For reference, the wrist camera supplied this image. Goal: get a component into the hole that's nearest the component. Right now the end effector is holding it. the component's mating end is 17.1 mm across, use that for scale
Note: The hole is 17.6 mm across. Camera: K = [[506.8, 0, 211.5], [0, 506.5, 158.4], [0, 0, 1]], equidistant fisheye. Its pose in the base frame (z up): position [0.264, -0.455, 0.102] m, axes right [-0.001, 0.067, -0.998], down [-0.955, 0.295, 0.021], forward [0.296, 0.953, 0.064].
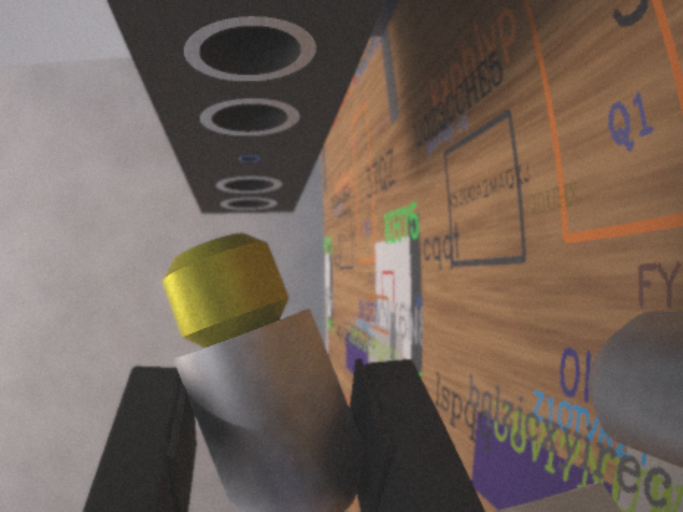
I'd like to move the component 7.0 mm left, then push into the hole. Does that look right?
No. That move goes the wrong way. Tilt the component's back end 20 degrees left and 3 degrees to the far side, pivoting on its tip. Move the component 7.0 mm right. Then push it straight in.

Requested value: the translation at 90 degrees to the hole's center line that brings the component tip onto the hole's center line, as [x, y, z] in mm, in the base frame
[0.0, -0.1, -7.0]

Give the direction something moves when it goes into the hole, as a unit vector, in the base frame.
[1.00, 0.00, 0.00]

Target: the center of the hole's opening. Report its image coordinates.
[250, 52]

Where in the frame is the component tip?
[209, 248]

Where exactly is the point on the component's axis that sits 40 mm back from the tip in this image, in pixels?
[302, 488]

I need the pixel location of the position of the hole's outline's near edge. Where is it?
[251, 25]

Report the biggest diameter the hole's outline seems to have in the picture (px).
102 px

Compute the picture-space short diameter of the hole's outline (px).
49 px

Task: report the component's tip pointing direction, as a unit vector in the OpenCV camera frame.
[-0.34, -0.88, 0.33]

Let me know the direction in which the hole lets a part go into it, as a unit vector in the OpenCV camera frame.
[0.00, -0.96, 0.30]

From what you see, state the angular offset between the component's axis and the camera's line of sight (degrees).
80 degrees

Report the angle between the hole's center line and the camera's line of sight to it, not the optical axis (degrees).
61 degrees

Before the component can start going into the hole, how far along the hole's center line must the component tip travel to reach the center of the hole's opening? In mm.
33.3 mm

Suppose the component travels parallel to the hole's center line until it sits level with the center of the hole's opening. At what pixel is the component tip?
[209, 53]

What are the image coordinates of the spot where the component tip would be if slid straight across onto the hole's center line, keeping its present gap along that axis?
[255, 247]

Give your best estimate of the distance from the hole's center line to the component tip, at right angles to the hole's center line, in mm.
7.0 mm
